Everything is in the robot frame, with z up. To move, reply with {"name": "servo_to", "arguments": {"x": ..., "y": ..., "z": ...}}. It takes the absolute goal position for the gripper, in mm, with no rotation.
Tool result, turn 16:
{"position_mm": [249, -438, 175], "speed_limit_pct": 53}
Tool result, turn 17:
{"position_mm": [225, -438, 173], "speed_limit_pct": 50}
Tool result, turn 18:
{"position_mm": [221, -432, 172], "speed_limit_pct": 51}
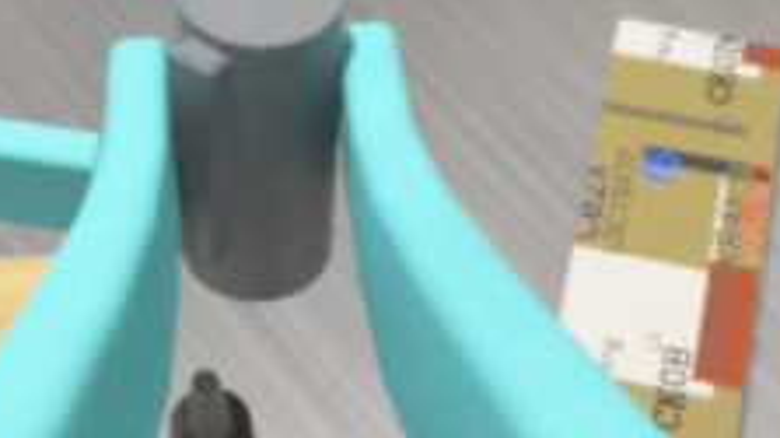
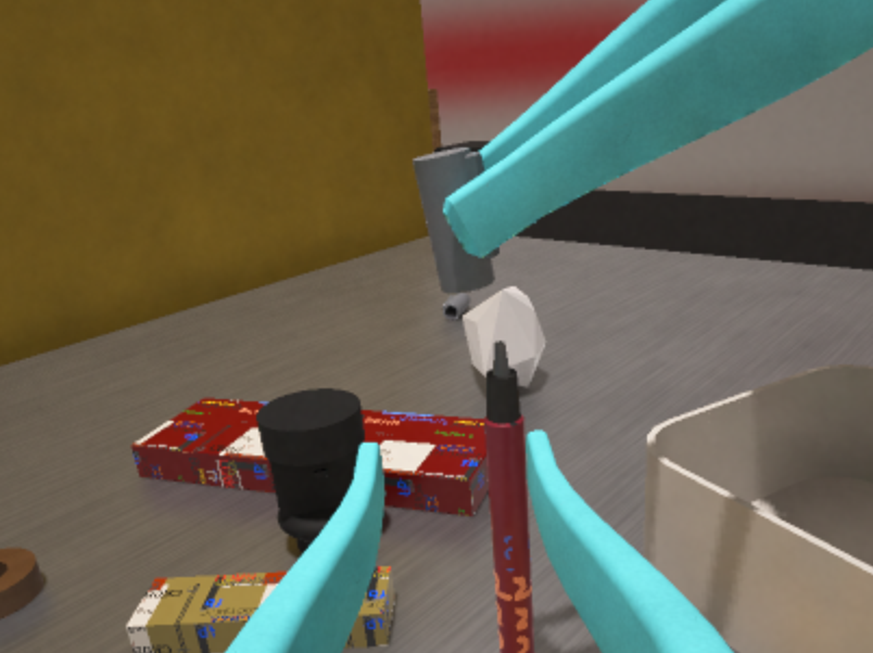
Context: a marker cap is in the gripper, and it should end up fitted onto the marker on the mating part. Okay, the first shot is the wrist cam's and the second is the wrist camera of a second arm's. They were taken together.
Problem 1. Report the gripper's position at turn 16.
[249, -438, 175]
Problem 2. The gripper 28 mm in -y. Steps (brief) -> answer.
Now at [221, -432, 172]
Move by [0, -28, 0]
x: 221 + 0 = 221
y: -432 - 28 = -460
z: 172 + 0 = 172
Answer: {"name": "servo_to", "arguments": {"x": 221, "y": -460, "z": 172}}
